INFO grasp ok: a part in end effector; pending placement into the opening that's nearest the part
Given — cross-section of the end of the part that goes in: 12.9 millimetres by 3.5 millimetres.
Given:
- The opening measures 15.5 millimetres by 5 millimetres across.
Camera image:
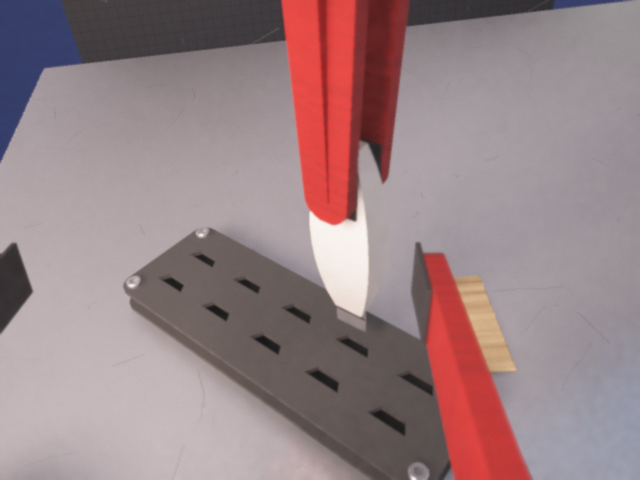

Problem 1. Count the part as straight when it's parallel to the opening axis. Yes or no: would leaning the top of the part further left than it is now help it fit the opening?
no

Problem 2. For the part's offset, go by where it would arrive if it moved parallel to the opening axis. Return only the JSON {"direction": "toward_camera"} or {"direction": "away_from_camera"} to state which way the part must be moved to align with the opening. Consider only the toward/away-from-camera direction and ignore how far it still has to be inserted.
{"direction": "toward_camera"}
